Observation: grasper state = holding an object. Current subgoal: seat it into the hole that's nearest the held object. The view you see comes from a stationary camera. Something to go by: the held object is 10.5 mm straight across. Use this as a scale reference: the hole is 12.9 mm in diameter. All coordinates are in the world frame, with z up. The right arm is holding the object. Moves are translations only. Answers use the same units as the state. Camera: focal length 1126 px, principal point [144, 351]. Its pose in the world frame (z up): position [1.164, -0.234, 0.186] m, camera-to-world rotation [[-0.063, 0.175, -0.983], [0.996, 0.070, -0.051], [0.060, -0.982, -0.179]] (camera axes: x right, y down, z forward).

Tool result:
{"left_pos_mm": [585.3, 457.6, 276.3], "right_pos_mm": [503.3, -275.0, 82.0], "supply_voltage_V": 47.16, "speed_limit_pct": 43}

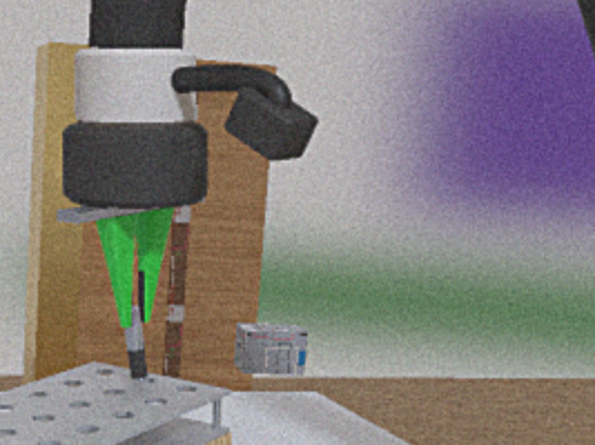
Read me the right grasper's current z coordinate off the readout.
82.0 mm
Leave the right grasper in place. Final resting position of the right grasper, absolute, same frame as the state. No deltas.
[503.3, -275.0, 82.0]
